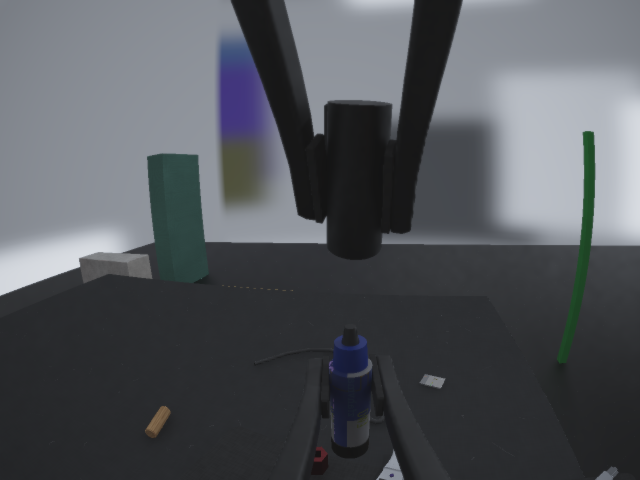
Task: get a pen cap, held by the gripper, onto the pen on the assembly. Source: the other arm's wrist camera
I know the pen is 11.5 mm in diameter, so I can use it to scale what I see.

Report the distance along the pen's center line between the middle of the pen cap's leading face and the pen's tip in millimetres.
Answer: 24.6 mm

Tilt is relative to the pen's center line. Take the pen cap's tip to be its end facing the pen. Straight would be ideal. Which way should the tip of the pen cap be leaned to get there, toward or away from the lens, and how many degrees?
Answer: Toward the lens, 17.4°

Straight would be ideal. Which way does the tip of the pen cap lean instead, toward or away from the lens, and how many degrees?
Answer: Away from the lens, 17.4°

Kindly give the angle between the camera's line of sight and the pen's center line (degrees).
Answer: 62.6 degrees

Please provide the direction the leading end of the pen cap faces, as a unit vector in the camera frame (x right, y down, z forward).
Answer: [0.00, 0.87, 0.49]

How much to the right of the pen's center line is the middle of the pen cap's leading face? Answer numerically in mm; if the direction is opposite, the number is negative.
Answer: 1.4

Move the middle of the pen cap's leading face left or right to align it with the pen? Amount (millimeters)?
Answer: left, 1.4 mm

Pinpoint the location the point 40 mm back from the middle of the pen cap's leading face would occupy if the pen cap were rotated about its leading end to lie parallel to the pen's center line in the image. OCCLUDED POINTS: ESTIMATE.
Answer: (348, 109)

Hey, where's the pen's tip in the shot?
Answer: (350, 326)

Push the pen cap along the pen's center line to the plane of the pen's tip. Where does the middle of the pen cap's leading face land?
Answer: (354, 320)

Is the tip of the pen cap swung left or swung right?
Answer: It's swung left.

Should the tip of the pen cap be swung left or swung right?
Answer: It should be swung right.

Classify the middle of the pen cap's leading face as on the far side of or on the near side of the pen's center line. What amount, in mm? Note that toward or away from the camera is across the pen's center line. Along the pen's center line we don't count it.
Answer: far side, 3.8 mm

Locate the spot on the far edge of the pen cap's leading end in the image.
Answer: (353, 233)

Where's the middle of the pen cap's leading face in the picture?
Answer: (353, 245)
